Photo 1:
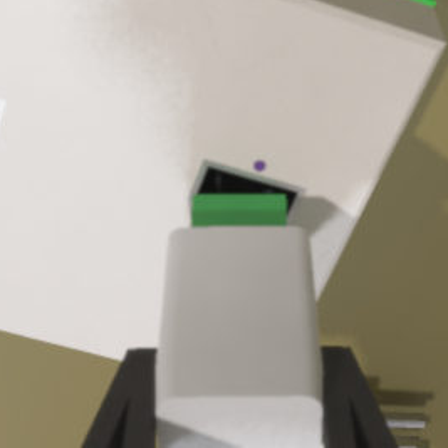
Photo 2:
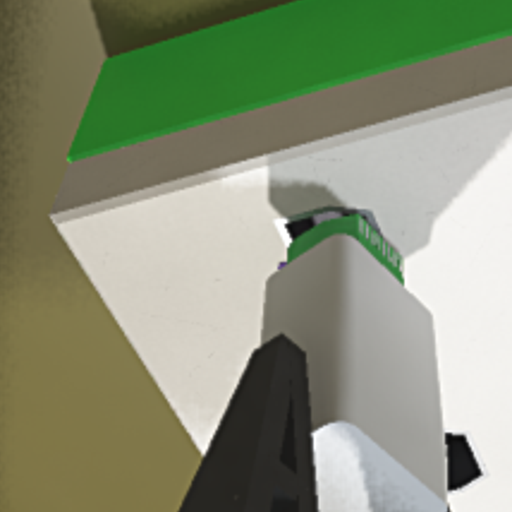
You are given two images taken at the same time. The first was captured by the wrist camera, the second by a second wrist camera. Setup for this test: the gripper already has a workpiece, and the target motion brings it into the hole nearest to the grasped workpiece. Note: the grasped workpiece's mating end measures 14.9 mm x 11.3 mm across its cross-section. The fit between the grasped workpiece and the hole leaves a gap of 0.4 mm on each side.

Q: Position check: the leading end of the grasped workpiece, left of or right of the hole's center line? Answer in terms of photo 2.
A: right
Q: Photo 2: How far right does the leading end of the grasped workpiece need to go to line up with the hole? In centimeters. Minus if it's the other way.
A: -0.15
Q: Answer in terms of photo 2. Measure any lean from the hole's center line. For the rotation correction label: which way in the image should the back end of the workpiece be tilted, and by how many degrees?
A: Left, 2°
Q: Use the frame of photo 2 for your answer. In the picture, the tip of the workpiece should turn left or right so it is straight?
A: right
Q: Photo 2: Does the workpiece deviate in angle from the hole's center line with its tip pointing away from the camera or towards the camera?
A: away
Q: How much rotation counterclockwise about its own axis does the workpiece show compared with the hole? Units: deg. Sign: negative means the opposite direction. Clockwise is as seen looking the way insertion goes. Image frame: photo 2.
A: 19
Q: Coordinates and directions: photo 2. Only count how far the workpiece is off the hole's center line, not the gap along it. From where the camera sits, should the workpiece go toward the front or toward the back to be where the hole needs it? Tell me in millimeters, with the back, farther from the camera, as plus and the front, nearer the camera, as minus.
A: +0.9 mm
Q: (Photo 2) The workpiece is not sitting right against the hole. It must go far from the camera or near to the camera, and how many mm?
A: Far from the camera, by 0.9 mm.
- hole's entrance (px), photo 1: [241, 207]
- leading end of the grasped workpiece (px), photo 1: [239, 221]
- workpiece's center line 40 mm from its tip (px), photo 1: [239, 421]
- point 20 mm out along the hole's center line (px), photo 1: [240, 289]
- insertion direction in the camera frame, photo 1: [-0.01, -0.47, 0.88]
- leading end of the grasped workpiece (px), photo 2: [350, 254]
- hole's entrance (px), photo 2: [339, 252]
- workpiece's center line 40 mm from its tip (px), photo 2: [351, 477]
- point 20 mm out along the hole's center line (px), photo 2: [334, 353]
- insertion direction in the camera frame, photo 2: [0.01, -0.54, 0.84]
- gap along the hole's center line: 0.14 cm
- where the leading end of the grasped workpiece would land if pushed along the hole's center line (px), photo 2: [350, 248]
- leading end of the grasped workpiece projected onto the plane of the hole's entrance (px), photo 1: [239, 215]
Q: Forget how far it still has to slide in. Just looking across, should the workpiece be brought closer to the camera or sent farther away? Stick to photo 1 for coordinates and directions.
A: closer
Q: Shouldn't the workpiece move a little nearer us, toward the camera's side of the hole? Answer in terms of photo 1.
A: Yes
